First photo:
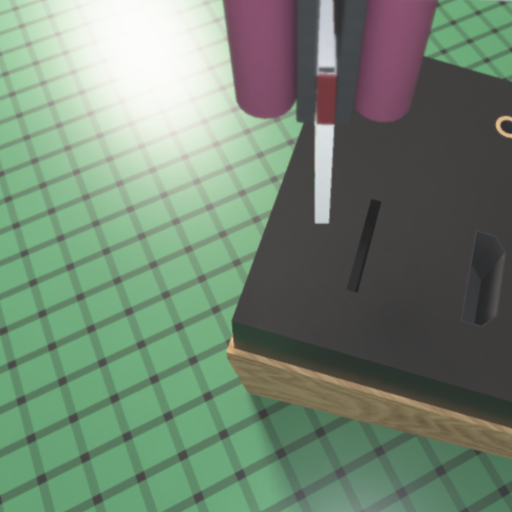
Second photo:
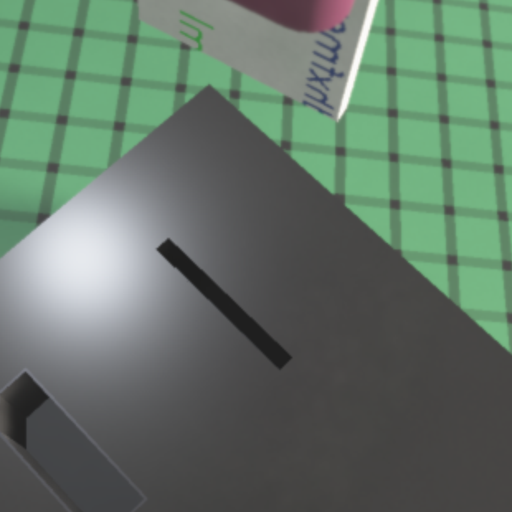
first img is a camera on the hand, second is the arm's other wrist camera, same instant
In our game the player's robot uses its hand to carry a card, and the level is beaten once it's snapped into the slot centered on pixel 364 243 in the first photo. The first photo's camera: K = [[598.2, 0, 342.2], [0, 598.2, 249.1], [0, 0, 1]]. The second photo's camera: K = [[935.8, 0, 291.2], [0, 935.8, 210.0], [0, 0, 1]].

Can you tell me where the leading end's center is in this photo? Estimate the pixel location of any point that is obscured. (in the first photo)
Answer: [321, 161]

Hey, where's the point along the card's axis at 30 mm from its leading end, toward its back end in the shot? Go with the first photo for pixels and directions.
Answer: [325, 12]

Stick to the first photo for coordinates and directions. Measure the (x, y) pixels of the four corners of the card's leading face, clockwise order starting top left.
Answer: [314, 105], [326, 105], [328, 224], [315, 224]

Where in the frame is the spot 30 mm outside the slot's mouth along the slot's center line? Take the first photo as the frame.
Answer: [391, 170]

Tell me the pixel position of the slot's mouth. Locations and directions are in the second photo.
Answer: [222, 302]

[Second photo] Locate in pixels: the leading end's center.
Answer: [241, 64]

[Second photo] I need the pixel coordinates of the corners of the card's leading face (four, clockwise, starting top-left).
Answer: [149, 7], [345, 108], [336, 122], [139, 20]

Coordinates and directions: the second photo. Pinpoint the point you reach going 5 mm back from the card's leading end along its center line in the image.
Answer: [244, 35]

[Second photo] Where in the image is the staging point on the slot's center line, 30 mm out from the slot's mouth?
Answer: [215, 218]

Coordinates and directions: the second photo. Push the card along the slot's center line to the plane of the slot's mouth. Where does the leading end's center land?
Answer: [243, 206]

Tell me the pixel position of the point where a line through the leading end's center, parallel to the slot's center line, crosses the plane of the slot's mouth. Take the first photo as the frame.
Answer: [303, 259]

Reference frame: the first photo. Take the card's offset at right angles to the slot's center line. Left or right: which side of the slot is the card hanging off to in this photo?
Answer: left

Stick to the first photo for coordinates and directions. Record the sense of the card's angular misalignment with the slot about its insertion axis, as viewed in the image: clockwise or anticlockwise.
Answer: anticlockwise

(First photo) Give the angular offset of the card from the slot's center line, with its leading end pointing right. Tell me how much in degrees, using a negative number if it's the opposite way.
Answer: +5

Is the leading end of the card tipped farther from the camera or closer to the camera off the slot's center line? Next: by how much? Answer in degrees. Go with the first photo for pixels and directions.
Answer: 0 degrees

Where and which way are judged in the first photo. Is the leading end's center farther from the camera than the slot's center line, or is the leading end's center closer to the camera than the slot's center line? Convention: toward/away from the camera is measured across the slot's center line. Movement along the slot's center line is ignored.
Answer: closer

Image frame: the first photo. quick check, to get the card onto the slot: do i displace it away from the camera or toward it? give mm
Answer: away from the camera, 8.0 mm

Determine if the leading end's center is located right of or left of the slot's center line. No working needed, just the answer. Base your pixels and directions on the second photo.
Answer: right

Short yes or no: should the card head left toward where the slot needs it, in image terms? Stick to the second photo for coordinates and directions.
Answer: Yes
